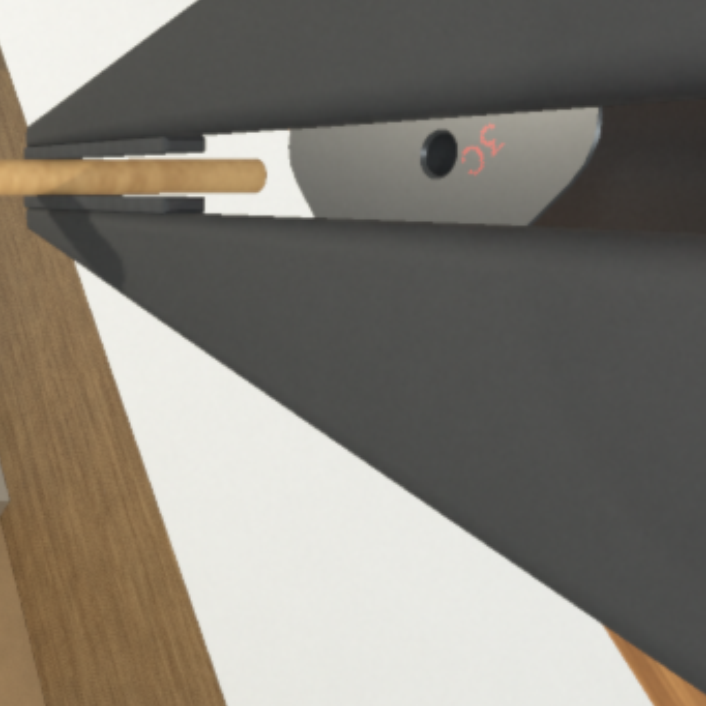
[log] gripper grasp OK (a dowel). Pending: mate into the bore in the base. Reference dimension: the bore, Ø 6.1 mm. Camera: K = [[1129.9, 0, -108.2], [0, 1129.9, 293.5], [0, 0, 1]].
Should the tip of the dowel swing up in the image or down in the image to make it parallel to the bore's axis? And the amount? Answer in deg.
4° down
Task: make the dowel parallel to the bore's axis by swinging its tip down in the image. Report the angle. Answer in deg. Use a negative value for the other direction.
4
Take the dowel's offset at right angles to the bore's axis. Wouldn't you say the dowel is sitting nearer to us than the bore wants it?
No
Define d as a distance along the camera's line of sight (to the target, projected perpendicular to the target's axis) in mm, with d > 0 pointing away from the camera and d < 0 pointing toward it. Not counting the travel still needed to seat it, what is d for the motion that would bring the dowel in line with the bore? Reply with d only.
-3.2
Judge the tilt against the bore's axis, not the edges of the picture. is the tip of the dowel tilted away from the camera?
no
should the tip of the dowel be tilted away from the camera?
yes
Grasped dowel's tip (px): [258, 175]
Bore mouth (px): [438, 154]
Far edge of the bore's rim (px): [423, 153]
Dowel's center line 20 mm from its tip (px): [123, 176]
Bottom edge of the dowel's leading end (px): [257, 193]
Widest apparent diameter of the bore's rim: 43 px
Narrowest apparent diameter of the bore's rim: 31 px
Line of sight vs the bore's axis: 48°
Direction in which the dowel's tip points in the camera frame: [0.98, -0.03, 0.20]
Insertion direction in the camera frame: [0.95, 0.04, 0.29]
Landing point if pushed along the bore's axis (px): [416, 188]
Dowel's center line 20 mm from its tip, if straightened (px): [130, 165]
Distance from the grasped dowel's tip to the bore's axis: 6.0 mm
